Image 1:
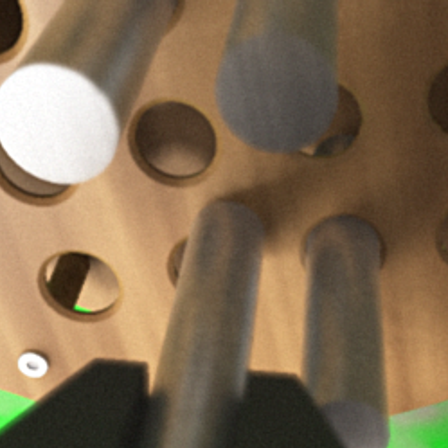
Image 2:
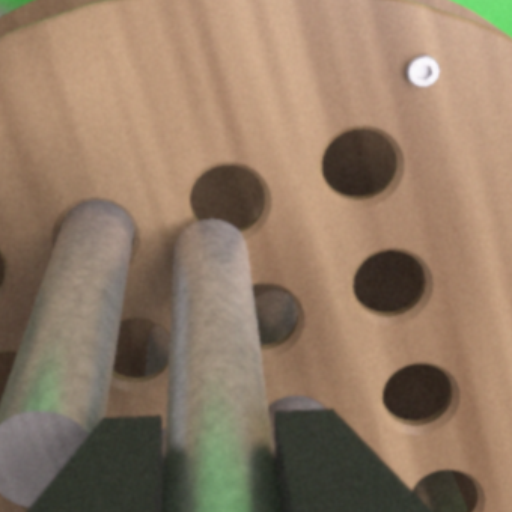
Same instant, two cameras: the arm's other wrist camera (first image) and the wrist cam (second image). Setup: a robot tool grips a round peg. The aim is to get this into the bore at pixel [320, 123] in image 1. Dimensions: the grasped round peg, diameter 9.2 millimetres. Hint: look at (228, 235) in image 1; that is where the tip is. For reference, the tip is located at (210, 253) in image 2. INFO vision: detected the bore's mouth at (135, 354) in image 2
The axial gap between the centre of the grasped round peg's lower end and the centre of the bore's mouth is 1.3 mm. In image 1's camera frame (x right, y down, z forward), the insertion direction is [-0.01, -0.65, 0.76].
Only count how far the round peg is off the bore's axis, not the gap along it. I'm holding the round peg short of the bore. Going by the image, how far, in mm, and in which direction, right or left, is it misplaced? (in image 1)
9 mm, left
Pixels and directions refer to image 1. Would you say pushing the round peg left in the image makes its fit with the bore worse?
Yes
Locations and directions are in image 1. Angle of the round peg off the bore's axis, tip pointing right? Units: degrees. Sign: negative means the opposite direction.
0.0
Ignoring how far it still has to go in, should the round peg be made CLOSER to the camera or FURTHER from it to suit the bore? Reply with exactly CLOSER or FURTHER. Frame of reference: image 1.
CLOSER
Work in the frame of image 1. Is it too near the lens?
No
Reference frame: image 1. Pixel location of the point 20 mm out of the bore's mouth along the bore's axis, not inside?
(317, 205)
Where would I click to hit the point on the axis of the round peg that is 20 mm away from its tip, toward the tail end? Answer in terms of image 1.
(211, 327)
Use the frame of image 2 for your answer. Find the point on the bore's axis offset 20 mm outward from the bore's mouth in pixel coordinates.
(120, 479)
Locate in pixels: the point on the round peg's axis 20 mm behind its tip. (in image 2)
(215, 358)
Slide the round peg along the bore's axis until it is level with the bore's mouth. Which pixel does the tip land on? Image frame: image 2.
(210, 247)
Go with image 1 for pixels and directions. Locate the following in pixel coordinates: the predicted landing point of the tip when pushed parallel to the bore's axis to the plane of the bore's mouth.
(229, 230)
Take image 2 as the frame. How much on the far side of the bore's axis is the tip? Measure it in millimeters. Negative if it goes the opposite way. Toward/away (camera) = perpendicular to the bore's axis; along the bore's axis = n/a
-16
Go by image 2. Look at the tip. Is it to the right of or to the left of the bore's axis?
Right
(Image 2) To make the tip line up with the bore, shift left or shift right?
Left
